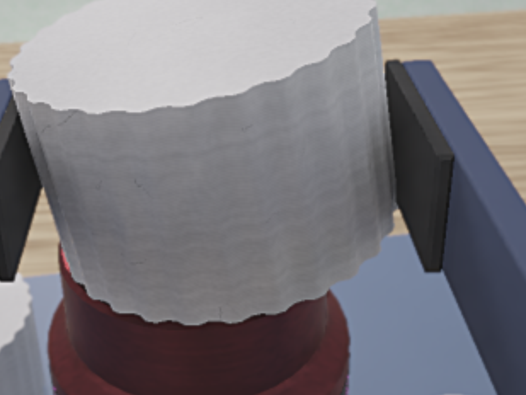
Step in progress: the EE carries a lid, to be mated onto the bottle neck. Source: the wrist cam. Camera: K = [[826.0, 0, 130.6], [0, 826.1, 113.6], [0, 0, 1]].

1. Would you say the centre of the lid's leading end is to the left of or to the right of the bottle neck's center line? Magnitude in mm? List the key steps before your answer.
Bottom at (225, 212), bottle neck at (190, 234)
Gap along the axis ≈ 5.5 mm
Pushed straight on, it lands at (226, 245)
Its miss has a component of 35.2 px right
Scale that way ≈ 6.99 px/mm
Offset = 35.2 / 6.99 = 5.0 mm
Answer: right, 5.0 mm

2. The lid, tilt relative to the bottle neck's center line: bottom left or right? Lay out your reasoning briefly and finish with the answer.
Bottom at (225, 212)
20 mm back along its center line: (197, 83)
If it were straight, that would be at (221, 81)
The difference has a component of 23.4 px left
At about 7.83 px/mm, that's 23.4 / 7.83 = 3.0 mm
Its back end leans asin(3.0 / 20) = 9° that way, so its bottom points right
Answer: right

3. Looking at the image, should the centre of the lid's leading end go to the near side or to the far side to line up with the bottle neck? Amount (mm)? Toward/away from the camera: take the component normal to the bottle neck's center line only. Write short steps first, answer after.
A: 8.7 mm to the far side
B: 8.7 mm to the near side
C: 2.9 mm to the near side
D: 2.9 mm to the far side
Bottom at (225, 212), bottle neck at (190, 234)
Gap along the axis ≈ 5.5 mm
Pushed straight on, it lands at (226, 245)
Its miss has a component of 11.7 px to the near side
Scale that way ≈ 4.09 px/mm
Offset = 11.7 / 4.09 = 2.9 mm
Answer: D

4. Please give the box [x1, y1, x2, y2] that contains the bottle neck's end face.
[62, 168, 322, 321]

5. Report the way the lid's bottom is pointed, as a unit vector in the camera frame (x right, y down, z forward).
[0.23, 0.88, 0.42]

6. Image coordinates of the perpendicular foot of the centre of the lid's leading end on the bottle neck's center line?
(189, 202)
